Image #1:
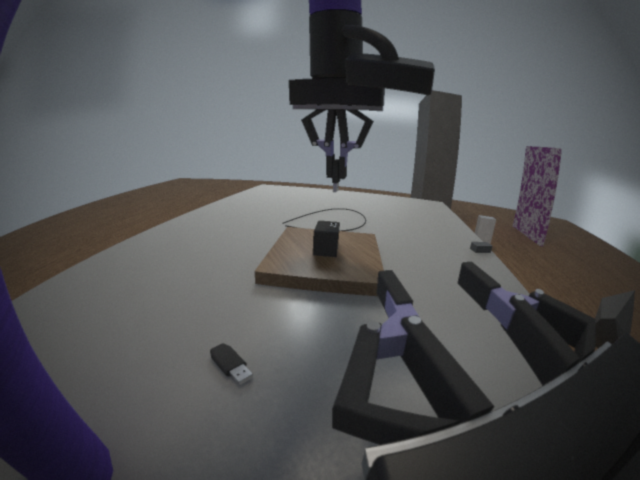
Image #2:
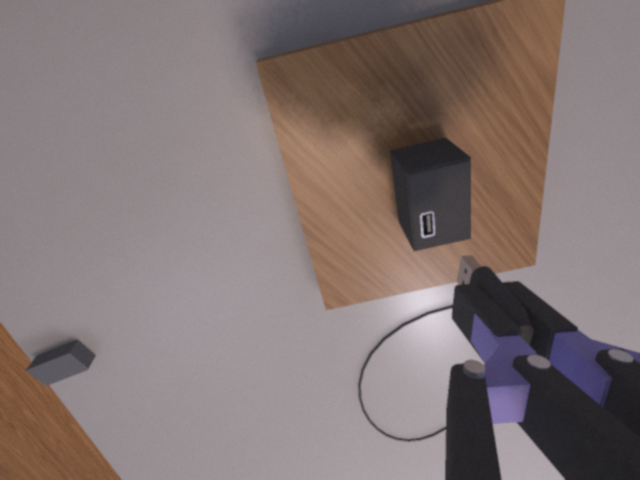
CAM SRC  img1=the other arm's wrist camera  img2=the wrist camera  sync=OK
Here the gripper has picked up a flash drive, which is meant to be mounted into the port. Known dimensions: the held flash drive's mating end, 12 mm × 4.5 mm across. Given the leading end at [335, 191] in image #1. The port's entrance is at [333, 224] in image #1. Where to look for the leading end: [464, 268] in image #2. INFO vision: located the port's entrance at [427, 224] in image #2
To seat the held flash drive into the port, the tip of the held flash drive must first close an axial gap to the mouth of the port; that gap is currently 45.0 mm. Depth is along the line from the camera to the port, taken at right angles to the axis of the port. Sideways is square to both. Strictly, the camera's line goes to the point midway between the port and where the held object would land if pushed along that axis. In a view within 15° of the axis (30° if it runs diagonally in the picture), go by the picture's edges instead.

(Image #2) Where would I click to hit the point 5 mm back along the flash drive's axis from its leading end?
[469, 275]
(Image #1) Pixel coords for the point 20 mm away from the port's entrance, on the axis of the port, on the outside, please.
[334, 209]
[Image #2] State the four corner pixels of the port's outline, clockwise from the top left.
[421, 215], [432, 212], [433, 234], [423, 236]
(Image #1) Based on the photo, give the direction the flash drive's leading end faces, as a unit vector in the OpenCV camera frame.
[-0.04, 0.92, 0.39]
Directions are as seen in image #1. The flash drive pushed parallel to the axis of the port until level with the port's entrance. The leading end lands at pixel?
[333, 226]
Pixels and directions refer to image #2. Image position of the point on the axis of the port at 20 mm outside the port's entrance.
[442, 246]
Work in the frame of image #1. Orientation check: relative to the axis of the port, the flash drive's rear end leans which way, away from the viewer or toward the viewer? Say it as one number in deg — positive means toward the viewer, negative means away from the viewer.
3.1
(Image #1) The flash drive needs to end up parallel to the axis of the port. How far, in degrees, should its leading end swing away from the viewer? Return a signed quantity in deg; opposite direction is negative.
-3.1
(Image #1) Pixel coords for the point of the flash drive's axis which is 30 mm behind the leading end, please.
[336, 167]
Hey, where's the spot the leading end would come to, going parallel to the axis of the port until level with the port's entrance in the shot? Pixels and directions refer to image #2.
[426, 213]
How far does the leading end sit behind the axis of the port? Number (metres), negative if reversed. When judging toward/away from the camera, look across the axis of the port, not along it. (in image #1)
-0.0065
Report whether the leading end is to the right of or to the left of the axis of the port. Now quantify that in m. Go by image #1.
Left, 0.0001 m
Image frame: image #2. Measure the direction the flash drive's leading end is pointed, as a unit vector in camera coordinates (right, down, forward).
[-0.06, -0.47, 0.88]
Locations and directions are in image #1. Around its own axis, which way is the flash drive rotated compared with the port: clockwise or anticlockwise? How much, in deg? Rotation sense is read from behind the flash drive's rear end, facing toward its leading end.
Clockwise, 11.5°
